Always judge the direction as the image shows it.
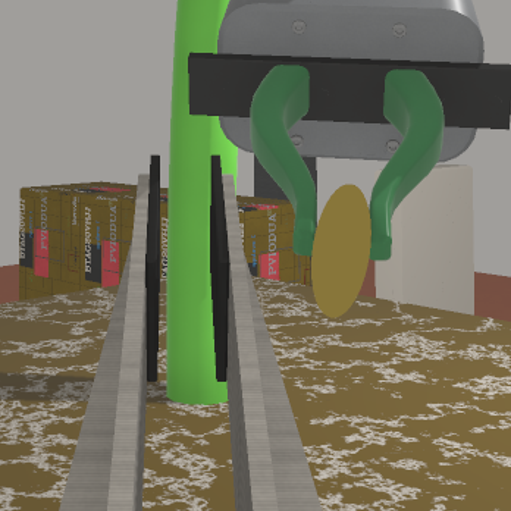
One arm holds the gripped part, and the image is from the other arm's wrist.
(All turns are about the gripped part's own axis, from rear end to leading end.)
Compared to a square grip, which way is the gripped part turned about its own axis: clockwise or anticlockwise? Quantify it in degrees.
7° clockwise
